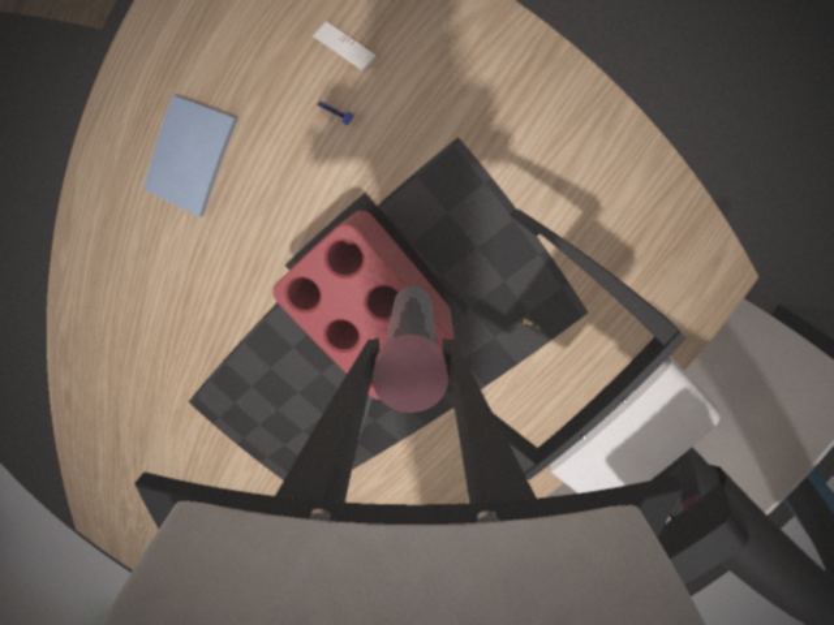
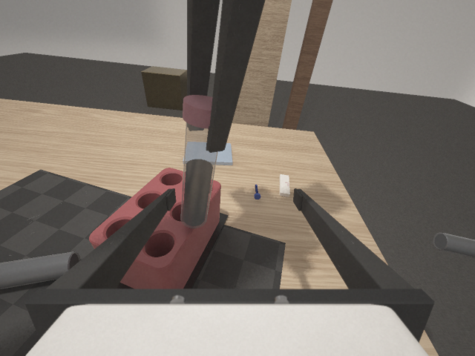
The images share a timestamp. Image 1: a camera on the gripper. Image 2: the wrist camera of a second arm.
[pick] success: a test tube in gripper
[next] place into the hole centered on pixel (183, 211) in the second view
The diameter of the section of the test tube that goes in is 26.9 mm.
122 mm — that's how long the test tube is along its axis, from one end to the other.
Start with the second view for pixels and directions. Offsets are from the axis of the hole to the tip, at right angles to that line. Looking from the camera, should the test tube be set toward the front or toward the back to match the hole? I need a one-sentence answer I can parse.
It should be set toward the back.
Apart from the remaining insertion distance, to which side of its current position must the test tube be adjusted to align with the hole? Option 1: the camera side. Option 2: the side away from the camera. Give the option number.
2
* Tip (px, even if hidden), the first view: (412, 303)
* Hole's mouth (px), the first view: (384, 303)
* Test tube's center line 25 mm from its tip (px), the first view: (412, 313)
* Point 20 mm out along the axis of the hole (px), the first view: (381, 313)
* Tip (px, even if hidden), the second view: (193, 218)
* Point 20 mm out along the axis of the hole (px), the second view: (182, 198)
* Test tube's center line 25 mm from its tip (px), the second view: (195, 201)
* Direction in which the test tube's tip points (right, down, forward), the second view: [-0.20, 0.79, 0.57]
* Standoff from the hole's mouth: 8 mm
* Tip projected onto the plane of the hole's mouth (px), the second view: (194, 223)
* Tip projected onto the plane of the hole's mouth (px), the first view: (413, 299)
